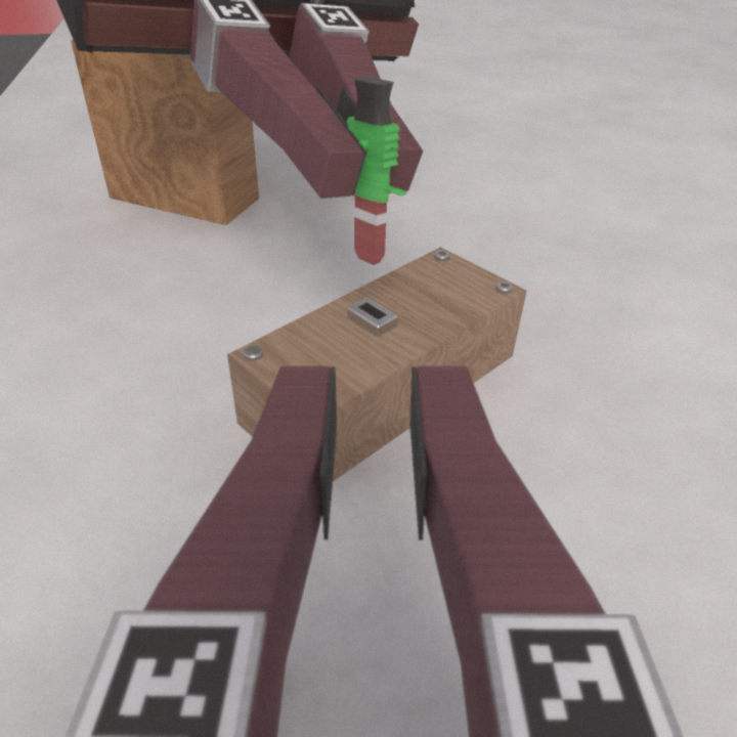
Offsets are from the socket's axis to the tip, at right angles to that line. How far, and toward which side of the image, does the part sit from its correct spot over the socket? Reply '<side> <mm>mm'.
left 1mm

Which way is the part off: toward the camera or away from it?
Toward the camera, 1 mm.

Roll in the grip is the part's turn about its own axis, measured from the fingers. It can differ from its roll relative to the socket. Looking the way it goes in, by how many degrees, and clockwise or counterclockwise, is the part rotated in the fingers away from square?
It's rotated 13° counterclockwise away from square.

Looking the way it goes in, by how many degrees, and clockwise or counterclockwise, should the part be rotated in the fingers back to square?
It should be rotated 13° clockwise back to square.

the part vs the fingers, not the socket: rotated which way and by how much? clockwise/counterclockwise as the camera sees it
counterclockwise, 13°

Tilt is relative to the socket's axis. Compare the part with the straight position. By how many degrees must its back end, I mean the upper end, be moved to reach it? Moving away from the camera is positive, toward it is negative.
-7°
